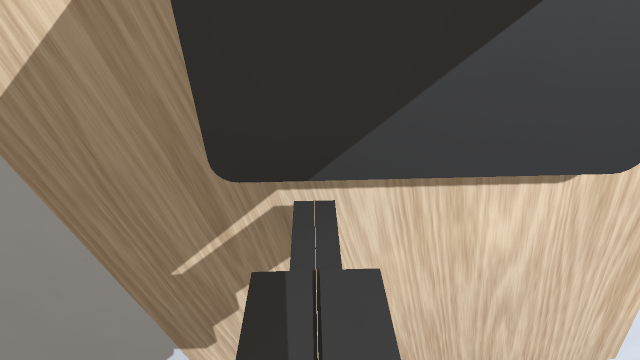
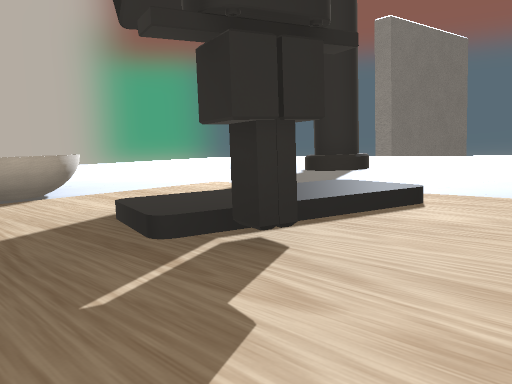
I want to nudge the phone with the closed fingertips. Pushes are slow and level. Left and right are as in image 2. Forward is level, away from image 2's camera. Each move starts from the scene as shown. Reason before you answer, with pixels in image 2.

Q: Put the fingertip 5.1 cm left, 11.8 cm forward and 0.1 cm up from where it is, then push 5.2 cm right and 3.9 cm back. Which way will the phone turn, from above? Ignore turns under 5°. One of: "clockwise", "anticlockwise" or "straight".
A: Center of mass: (275, 200)
Path: (183, 194) to (262, 198)
The line of the push goes through the center of mass.
That leaves almost no lever to turn it.
Answer: straight

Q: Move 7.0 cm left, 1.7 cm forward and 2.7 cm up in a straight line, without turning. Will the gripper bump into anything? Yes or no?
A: Path of the gripper's tip: (264, 225) to (96, 160)
Height above the table: 0.5 cm to 3.2 cm
Nothing is in the way.
Answer: No

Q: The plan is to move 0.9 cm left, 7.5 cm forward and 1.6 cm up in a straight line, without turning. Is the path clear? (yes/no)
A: Path of the gripper's tip: (264, 225) to (244, 172)
Height above the table: 0.5 cm to 2.1 cm
After 1.3 cm, a finger hits the phone at (231, 208).
Answer: no

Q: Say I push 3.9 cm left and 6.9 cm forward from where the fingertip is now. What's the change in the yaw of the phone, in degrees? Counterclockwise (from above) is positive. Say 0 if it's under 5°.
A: Center of mass: (275, 200)
Path: (264, 225) to (190, 204)
Looking along the push, its line passes 4.3 cm left of the center of mass.
Pushing on the left turns it clockwise.
Answer: -36

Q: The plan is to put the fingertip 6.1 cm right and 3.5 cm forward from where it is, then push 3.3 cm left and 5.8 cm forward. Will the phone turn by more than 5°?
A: Center of mass: (275, 200)
Path: (392, 207) to (308, 195)
Looking along the push, its line passes 2.7 cm right of the center of mass.
Pushing on the right turns it counterclockwise.
Answer: Yes

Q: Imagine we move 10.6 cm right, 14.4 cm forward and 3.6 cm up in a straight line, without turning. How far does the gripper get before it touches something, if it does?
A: Path of the gripper's tip: (264, 225) to (407, 133)
Height above the table: 0.5 cm to 4.1 cm
Nothing is in the way.
Answer: All the way

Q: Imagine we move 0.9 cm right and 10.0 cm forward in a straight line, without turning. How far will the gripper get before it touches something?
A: Path of the gripper's tip: (264, 225) to (275, 195)
Height above the table: 0.5 cm to 0.5 cm
After 1.5 cm, a finger hits the phone at (238, 213).
Answer: About 1.5 cm

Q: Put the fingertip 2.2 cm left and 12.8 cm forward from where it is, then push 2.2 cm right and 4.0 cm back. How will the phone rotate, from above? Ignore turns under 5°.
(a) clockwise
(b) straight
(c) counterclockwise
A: Center of mass: (275, 200)
Path: (228, 192) to (262, 198)
Looking along the push, its line passes 0.1 cm left of the center of mass.
That leaves almost no lever to turn it.
Answer: b
